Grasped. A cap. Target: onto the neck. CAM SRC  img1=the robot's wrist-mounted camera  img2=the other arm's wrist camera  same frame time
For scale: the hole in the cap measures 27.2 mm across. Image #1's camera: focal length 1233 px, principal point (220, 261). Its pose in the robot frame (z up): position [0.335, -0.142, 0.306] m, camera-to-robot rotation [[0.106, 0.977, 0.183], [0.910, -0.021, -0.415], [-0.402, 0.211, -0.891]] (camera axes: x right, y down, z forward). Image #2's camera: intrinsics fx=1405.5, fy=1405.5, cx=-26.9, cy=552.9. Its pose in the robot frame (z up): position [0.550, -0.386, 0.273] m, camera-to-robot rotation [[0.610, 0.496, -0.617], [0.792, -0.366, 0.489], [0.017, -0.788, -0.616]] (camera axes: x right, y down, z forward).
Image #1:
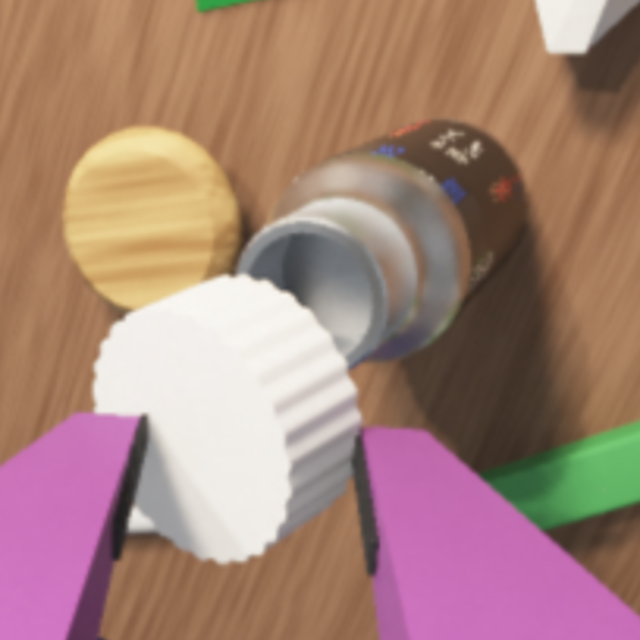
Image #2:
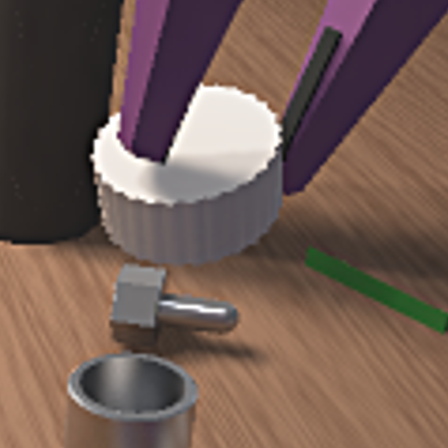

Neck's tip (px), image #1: (307, 298)
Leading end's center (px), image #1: (258, 397)
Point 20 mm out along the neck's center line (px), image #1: (261, 331)
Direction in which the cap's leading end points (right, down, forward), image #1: [0.67, -0.27, 0.70]
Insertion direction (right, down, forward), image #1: [0.40, -0.21, 0.89]
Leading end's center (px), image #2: (191, 204)
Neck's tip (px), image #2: (132, 384)
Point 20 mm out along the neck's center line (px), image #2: (142, 294)
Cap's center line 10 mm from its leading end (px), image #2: (187, 160)
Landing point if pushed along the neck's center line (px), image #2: (170, 382)
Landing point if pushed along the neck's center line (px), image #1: (348, 323)
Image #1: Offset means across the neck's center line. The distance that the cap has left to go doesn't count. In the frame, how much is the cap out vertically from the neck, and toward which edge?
3.2 mm, toward the bottom edge
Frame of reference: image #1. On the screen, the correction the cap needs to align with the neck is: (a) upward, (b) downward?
(a) upward
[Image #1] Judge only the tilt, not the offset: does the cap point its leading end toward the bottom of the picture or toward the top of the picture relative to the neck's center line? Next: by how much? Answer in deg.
Up, 6°
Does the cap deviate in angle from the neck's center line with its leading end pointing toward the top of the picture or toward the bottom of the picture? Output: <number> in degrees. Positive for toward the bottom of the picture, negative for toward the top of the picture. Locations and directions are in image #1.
-6
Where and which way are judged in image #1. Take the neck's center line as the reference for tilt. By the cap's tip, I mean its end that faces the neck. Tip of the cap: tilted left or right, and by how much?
Right by 18°
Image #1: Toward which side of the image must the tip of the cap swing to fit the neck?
Left
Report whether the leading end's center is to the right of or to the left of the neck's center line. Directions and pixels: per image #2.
Right
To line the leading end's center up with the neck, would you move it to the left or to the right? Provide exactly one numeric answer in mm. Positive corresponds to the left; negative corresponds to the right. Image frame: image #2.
7.4
